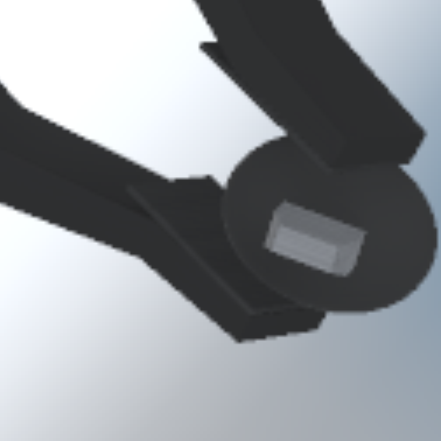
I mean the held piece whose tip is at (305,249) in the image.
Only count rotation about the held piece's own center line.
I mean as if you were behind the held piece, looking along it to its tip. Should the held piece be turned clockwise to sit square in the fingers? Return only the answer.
no
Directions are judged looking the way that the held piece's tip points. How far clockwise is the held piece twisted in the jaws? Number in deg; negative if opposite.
+11
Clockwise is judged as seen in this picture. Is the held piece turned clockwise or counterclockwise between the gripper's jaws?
counterclockwise
